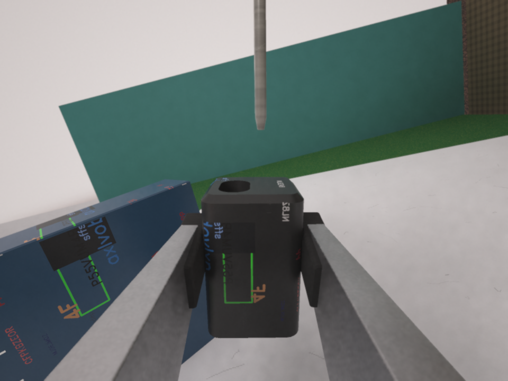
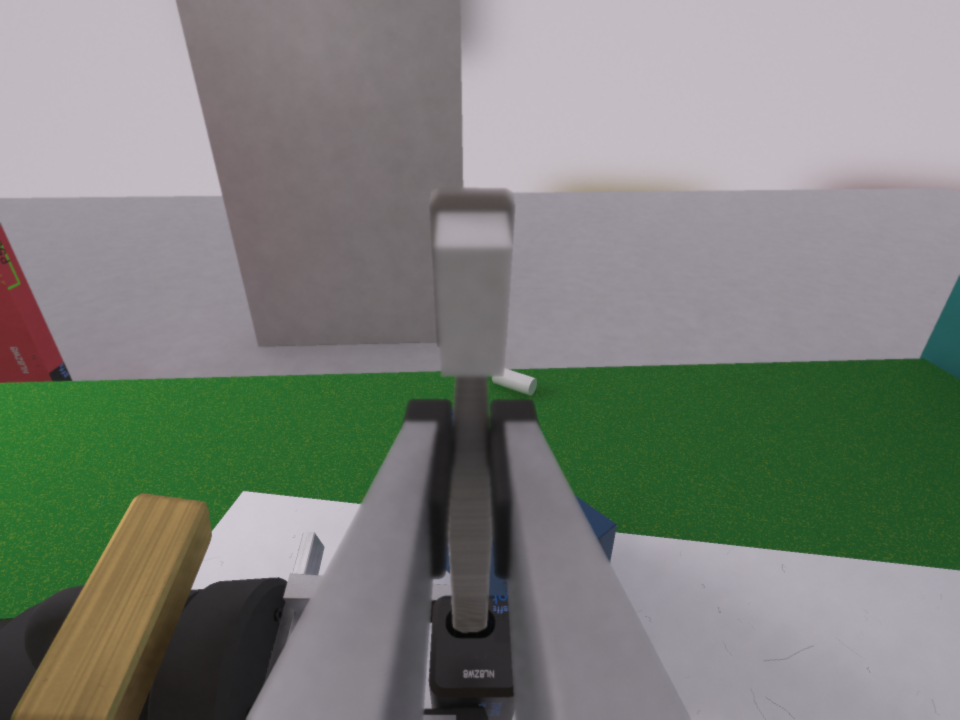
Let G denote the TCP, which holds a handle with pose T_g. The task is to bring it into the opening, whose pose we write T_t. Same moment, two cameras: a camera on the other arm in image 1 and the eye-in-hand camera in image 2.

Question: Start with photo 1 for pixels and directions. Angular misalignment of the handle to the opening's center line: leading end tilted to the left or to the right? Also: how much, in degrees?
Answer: 0.7° right
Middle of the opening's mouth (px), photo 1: [234, 185]
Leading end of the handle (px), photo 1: [260, 129]
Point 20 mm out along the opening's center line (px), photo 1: [233, 128]
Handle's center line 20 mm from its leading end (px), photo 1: [259, 64]
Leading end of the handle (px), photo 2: [469, 628]
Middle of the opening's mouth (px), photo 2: [470, 622]
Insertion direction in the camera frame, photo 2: [-0.03, 0.73, 0.68]
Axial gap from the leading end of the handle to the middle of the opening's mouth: 19.6 mm
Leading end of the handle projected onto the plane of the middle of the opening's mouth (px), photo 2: [468, 649]
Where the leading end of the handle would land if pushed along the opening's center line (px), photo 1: [260, 186]
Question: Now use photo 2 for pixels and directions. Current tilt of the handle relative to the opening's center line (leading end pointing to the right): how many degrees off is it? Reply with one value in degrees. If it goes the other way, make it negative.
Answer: 1.0
